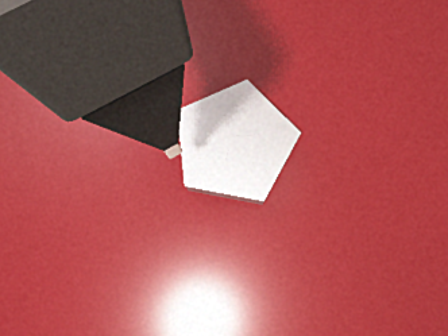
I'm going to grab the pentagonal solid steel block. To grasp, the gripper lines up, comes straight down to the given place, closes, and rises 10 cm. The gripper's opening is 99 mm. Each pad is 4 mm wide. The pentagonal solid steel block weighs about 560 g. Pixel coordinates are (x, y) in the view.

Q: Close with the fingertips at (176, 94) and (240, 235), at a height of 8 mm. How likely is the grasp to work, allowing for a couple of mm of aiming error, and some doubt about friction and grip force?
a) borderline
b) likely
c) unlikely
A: a
